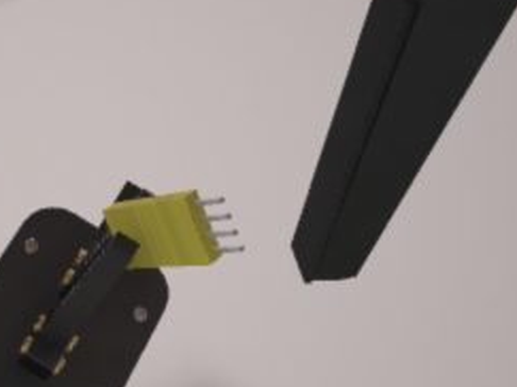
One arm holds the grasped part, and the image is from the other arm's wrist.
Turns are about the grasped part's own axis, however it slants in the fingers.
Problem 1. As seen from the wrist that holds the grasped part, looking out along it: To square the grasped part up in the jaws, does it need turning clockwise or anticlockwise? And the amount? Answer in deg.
24 degrees clockwise
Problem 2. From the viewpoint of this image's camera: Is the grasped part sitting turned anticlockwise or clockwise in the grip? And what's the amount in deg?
24 degrees clockwise
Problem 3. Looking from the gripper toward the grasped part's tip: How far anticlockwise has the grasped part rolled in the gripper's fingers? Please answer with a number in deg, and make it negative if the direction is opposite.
24
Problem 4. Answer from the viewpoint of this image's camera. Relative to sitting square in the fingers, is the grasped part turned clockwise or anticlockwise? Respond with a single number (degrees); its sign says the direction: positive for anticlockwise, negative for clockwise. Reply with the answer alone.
-24
